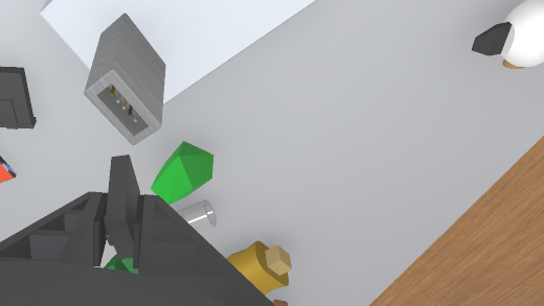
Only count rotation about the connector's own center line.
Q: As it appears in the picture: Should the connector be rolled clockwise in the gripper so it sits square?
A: Yes
